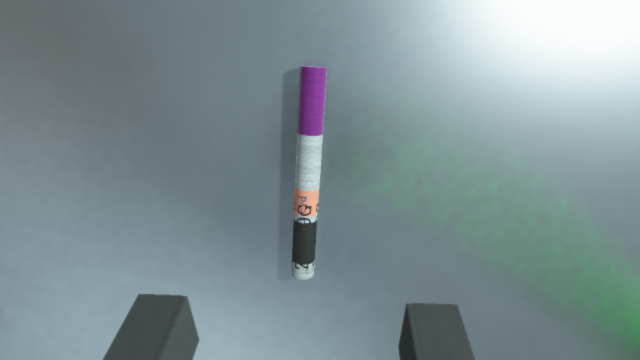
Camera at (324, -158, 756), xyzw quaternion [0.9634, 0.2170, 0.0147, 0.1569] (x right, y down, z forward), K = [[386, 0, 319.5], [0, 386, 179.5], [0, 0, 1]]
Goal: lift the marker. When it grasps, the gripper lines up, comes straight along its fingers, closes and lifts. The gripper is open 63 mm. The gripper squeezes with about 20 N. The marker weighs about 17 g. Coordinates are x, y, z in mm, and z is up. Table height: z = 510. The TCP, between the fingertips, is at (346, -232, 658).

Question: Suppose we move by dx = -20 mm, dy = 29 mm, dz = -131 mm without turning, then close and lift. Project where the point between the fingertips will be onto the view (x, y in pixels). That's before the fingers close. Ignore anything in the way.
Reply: (307, 128)

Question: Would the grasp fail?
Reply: Yes.

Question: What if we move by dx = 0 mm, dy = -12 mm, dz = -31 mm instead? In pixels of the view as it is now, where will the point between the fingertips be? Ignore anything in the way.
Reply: (292, 291)

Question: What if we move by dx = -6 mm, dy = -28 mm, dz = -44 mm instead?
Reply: (268, 298)

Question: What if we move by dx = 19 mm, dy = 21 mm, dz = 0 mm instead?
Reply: (385, 292)

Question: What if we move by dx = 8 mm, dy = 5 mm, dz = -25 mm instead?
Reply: (329, 275)
